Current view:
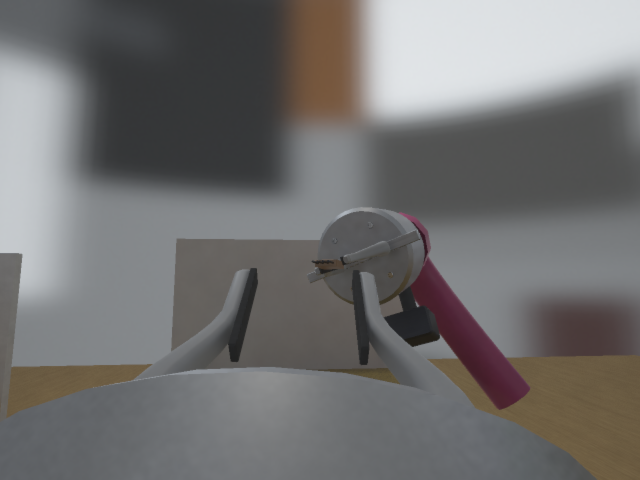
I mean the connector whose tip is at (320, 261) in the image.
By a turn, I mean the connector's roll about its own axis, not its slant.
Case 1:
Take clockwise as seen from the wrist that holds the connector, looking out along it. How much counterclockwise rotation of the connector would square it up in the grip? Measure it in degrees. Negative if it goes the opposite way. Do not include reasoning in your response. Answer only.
-19

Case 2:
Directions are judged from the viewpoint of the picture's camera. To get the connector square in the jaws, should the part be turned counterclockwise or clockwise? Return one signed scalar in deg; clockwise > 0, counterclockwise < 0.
-19

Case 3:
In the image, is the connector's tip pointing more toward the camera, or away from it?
toward
